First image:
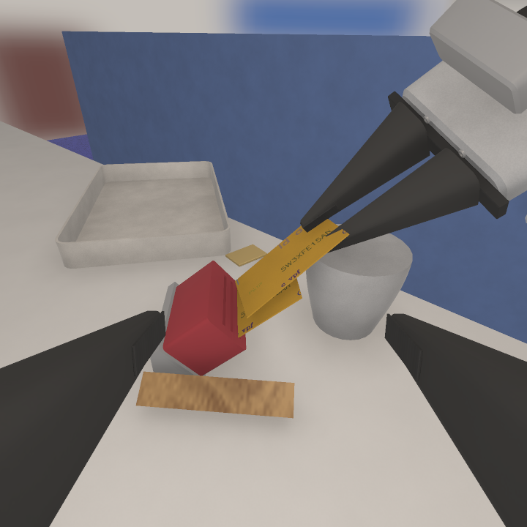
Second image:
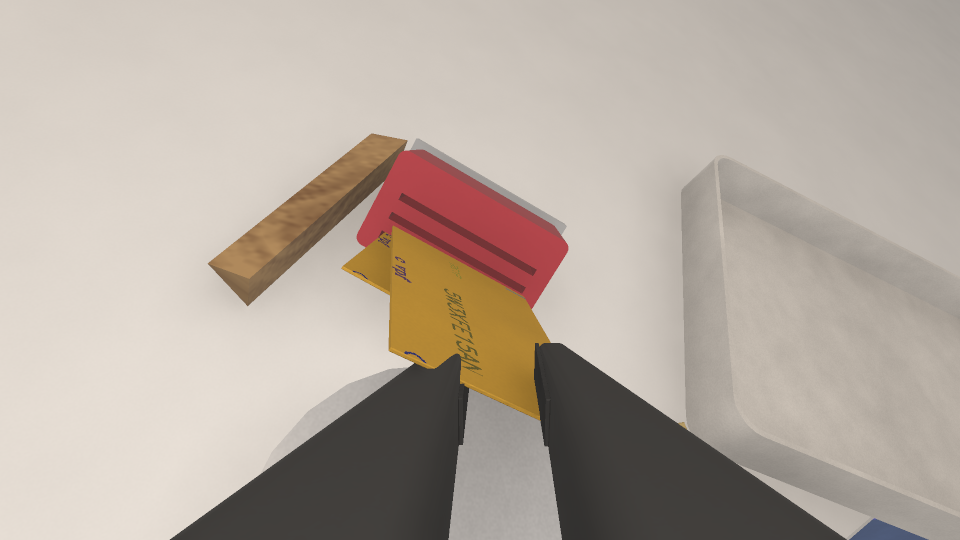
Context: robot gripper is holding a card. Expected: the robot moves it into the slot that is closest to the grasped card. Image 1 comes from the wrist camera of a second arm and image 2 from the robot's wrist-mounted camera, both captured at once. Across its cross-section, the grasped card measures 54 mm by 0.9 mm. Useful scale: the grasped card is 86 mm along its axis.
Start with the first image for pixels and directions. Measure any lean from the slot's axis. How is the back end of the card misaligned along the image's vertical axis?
Tilted up
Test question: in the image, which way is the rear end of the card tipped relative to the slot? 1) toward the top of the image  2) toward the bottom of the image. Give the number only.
1
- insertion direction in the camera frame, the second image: [0.02, -0.23, 0.97]
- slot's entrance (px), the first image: (231, 304)
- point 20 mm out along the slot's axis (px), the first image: (253, 290)
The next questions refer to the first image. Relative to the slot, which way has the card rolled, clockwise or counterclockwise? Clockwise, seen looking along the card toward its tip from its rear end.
clockwise
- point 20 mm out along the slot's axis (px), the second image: (453, 265)
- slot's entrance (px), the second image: (457, 253)
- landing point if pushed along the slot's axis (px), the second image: (462, 259)
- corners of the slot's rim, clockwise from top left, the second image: (391, 211), (525, 287), (522, 293), (388, 218)
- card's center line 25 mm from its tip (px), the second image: (470, 290)
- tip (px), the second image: (460, 263)
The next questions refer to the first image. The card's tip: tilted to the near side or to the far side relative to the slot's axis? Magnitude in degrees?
near side, 11°
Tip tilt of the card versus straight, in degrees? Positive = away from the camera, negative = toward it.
-11°
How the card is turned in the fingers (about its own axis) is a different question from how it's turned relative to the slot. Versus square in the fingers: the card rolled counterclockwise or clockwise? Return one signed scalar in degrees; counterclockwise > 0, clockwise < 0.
-32
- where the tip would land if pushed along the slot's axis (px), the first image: (232, 303)
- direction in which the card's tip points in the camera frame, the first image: [-0.76, 0.64, 0.10]
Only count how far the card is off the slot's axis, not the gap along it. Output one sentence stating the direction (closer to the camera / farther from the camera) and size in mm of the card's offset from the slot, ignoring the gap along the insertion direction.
The card is 2.6 mm farther from the camera.
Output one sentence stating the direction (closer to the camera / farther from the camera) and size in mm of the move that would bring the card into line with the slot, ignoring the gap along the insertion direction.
Move it 2.6 mm closer to the camera.
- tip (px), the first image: (240, 298)
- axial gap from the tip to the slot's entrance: 7.4 mm
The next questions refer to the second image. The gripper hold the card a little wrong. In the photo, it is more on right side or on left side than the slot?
Right side
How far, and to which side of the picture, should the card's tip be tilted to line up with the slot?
10° to the right
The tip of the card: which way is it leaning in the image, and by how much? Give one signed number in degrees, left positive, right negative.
10°
